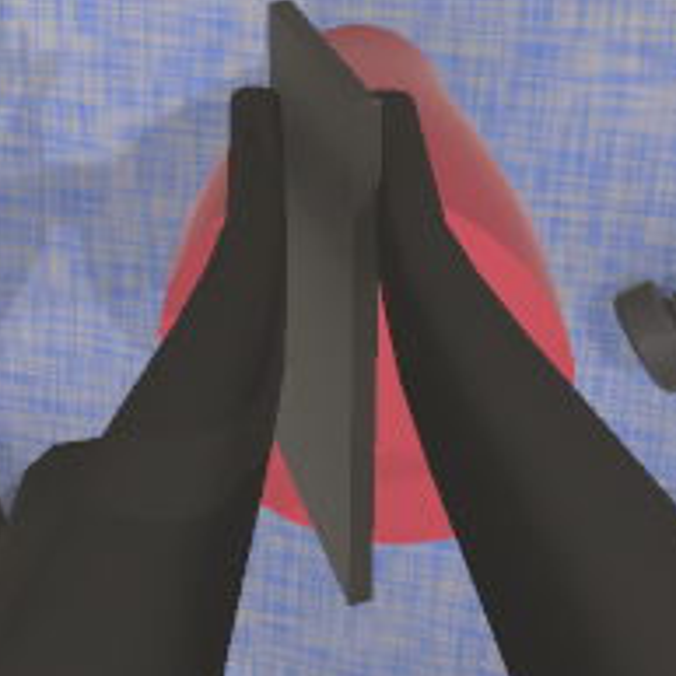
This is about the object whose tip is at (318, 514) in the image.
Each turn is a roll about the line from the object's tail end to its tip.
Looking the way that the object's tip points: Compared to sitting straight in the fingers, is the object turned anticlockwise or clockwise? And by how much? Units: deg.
20° anticlockwise
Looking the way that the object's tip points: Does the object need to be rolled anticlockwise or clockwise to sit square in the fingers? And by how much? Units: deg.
20° clockwise
